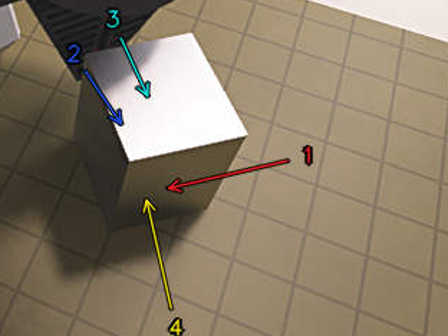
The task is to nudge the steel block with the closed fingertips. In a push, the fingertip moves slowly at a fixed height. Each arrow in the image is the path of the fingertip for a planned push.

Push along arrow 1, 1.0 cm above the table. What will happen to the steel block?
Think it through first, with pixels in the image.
The push goes from [287, 160] to [168, 188].
In the image, it goes mostly left.
The center of mass is at [149, 135]. Projected to the push's height, it's at [141, 160].
The push's line passes below the center of mass.
Pushing left, below the center of mass, turns it clockwise.
Answer: It slides, and turns clockwise by about 50° (seen from above).
